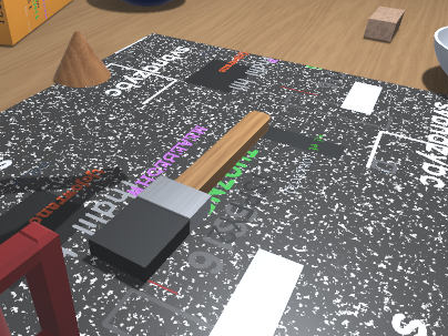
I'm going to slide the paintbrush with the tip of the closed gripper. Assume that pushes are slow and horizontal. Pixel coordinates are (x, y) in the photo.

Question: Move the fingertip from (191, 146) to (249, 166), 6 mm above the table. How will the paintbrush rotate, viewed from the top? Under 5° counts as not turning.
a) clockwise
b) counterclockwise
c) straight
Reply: a
